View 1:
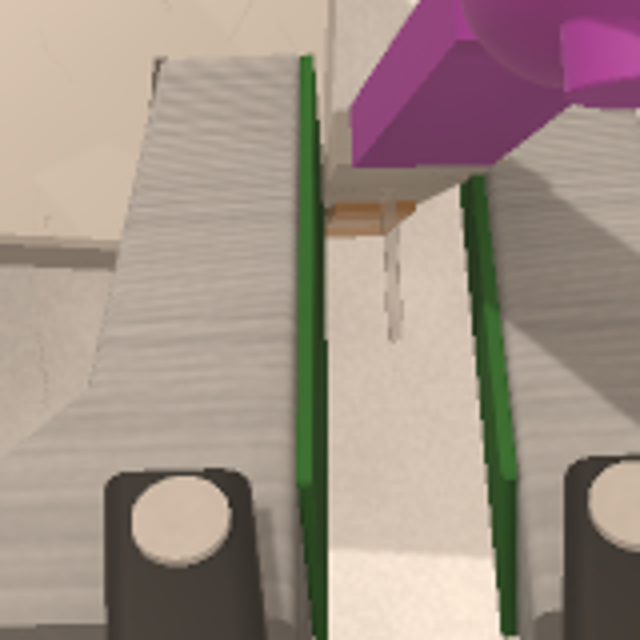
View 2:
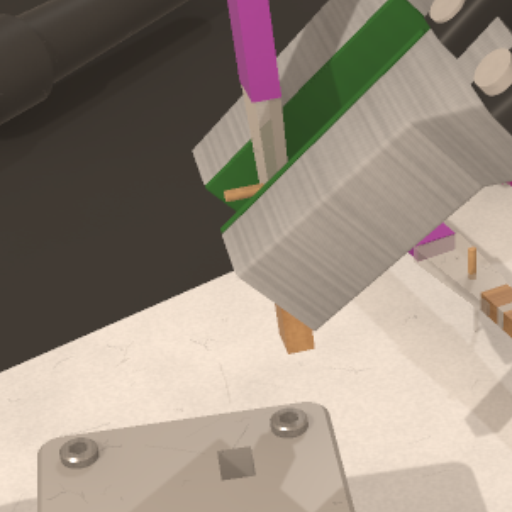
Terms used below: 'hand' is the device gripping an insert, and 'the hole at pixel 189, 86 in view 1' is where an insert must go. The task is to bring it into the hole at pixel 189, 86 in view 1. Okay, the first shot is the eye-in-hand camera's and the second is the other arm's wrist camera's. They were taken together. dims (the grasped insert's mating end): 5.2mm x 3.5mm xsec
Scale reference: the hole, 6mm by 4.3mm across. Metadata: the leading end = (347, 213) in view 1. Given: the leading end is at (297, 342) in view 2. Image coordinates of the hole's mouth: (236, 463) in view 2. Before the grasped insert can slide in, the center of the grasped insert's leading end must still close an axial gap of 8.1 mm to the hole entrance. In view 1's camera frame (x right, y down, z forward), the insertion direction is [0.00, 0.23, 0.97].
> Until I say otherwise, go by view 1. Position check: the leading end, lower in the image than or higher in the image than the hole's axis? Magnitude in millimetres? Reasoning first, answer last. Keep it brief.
Leading end at (347, 213), hole at (189, 86)
Gap along the axis ≈ 8.1 mm
Pushed straight in, it lands at (343, 222)
Its miss has a component of 135.7 px down in the image
Scale that way ≈ 12.76 px/mm
Offset = 135.7 / 12.76 = 10.6 mm
=> Lower, 10.6 mm
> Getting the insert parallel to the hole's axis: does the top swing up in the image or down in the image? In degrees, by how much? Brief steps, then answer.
Leading end at (347, 213)
50 mm back along its center line: (475, 78)
If it were straight, that would be at (392, 116)
The difference has a component of 39.1 px up in the image
At about 21.58 px/mm, that's 39.1 / 21.58 = 1.8 mm
Its top leans asin(1.8 / 50) = 2° that way, so its leading end points down in the image
=> Down, 2°
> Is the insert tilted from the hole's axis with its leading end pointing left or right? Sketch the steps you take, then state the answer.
Leading end at (347, 213)
50 mm back along its center line: (475, 78)
If it were straight, that would be at (392, 116)
The difference has a component of 84.7 px right
At about 21.76 px/mm, that's 84.7 / 21.76 = 3.9 mm
Its top leans asin(3.9 / 50) = 4° that way, so its leading end points left
=> Left
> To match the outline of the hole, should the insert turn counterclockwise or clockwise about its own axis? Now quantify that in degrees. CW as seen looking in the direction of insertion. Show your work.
Across its leading end, its midline runs from (346, 189) to (349, 237)
Matched to the hole, that would run from (348, 189) to (347, 237)
So it's rolled about 5° counterclockwise
=> Clockwise, 5°
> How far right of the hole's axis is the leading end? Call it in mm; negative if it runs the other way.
12.1
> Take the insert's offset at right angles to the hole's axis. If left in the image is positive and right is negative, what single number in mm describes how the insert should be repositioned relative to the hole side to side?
+12.1 mm
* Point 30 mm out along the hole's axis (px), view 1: (167, 11)
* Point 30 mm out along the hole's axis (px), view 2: (209, 254)
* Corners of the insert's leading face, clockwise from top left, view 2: (279, 335), (306, 330), (315, 349), (288, 355)
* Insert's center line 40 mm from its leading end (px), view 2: (253, 39)
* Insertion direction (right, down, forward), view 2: [0.05, 0.79, 0.61]
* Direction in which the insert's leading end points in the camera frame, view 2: [0.10, 0.83, 0.55]
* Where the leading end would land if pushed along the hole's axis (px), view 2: (301, 393)
